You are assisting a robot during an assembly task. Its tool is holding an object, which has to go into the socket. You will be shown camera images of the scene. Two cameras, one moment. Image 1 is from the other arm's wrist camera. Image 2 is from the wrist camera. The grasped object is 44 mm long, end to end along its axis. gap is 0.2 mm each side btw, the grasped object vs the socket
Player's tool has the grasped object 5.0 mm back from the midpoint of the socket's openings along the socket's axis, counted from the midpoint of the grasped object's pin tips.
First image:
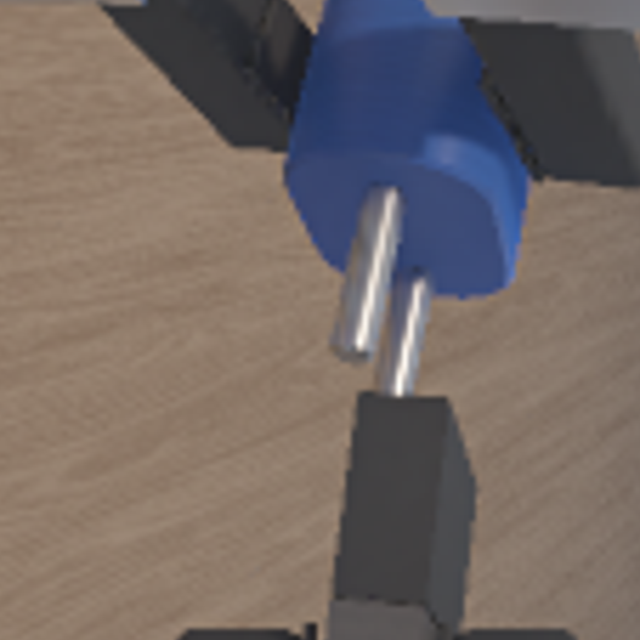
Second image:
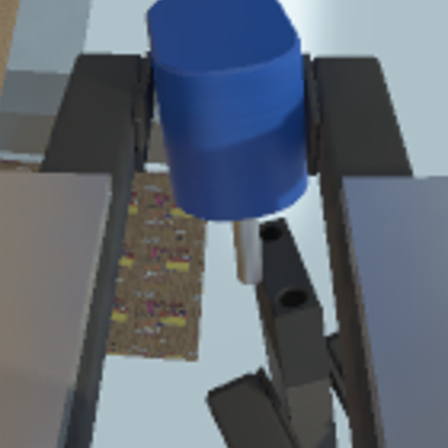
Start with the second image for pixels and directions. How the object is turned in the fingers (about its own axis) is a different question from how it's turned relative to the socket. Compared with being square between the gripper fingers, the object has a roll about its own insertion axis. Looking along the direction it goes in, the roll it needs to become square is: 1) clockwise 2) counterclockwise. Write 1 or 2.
1
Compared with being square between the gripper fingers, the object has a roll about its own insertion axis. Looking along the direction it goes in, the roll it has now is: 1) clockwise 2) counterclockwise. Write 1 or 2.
2
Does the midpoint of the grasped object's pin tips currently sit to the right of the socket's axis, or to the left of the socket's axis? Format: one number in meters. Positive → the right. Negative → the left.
-0.0064
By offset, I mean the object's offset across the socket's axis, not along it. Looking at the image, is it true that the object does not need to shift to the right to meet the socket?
No
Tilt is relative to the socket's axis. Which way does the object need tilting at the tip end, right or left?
Right
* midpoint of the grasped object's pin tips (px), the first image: (369, 392)
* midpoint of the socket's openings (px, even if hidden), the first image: (423, 440)
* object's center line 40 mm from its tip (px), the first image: (438, 55)
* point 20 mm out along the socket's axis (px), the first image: (445, 254)
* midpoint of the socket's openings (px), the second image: (280, 263)
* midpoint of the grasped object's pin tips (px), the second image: (241, 245)
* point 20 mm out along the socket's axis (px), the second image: (266, 175)
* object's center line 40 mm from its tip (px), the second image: (221, 46)
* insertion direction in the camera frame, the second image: [0.16, 0.90, 0.41]
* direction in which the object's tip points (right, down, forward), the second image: [0.10, 0.91, 0.40]
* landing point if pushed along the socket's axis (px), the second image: (245, 266)
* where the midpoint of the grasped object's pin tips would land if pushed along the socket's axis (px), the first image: (363, 440)
